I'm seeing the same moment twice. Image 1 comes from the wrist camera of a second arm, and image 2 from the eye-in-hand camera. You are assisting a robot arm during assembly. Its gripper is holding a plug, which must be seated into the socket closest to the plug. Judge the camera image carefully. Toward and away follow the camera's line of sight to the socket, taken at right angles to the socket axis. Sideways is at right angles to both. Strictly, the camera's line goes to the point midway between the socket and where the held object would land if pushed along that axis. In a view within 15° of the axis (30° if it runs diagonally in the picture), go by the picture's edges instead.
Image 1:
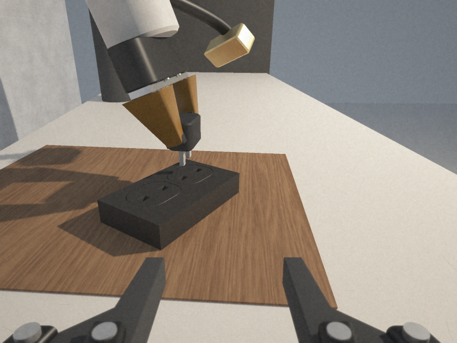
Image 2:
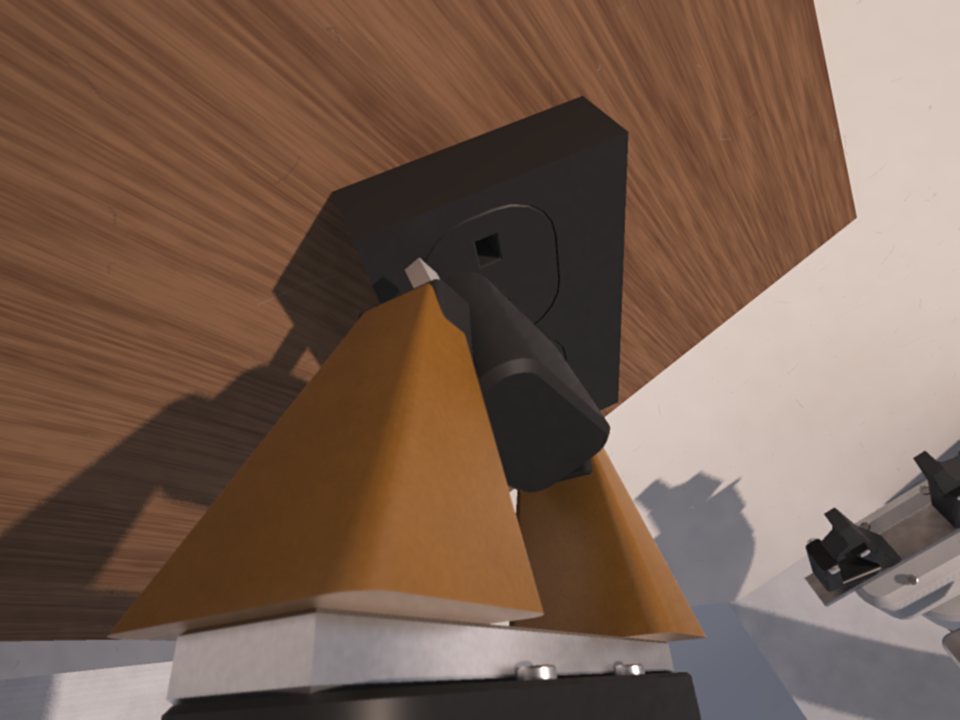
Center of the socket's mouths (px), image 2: (495, 284)
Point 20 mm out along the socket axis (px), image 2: (529, 337)
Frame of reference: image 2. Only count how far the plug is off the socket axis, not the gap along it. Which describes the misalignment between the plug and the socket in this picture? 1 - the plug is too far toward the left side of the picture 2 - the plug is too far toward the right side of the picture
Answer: 1
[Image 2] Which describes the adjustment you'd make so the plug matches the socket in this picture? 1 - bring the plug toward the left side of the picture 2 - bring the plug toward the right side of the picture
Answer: 2
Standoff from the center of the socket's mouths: 7 mm
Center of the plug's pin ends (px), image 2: (449, 295)
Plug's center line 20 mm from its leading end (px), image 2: (482, 355)
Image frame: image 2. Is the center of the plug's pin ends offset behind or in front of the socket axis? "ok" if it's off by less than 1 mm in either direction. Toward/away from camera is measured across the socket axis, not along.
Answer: In front
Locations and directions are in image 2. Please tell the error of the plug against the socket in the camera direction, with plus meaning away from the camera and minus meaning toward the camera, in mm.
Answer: -12 mm
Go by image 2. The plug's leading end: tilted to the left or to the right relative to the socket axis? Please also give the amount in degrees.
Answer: 0 degrees
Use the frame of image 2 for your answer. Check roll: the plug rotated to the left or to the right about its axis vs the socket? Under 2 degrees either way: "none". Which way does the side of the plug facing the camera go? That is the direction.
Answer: Left
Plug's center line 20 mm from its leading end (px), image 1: (185, 141)
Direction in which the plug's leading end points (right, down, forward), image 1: [-0.02, 0.92, 0.39]
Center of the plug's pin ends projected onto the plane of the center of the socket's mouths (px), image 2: (439, 277)
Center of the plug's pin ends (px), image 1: (185, 161)
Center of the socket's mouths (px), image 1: (190, 173)
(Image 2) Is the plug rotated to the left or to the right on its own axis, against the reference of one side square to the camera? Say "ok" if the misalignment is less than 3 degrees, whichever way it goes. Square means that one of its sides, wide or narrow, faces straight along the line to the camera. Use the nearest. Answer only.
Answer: Left
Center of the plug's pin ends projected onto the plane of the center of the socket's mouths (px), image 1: (185, 167)
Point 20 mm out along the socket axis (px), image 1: (189, 153)
